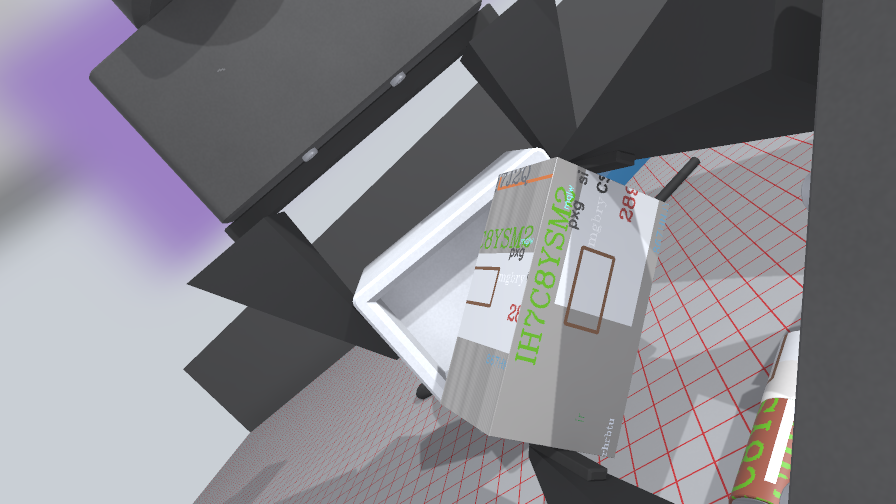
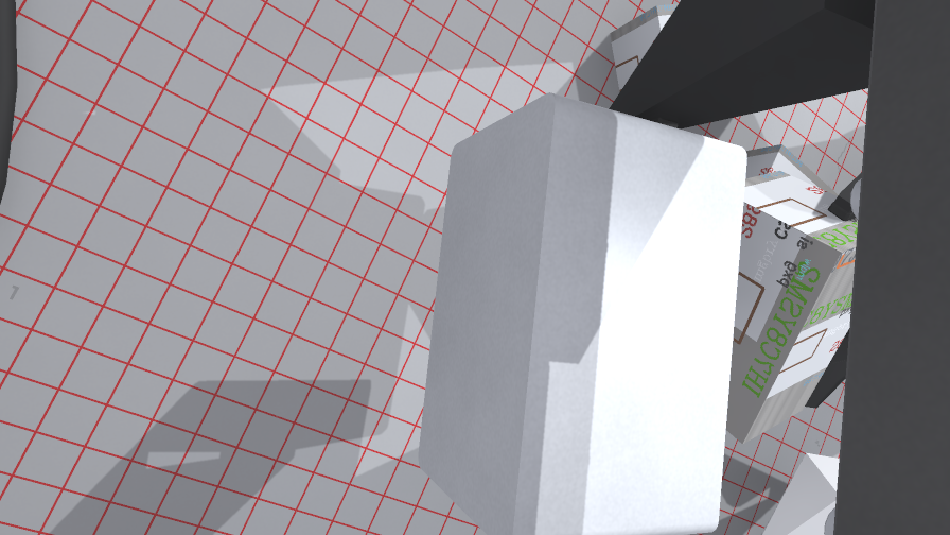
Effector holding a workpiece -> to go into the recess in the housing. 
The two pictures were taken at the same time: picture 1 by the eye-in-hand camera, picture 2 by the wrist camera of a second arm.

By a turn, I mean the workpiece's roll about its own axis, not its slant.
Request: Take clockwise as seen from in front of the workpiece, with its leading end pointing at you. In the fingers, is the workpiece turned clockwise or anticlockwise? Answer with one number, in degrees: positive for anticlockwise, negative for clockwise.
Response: +9

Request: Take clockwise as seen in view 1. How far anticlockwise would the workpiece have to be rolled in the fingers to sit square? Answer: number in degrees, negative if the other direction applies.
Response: +9

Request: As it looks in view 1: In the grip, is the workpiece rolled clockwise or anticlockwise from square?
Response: clockwise

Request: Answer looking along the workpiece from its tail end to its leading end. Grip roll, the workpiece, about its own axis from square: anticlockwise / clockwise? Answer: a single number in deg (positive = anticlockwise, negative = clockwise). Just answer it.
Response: -9
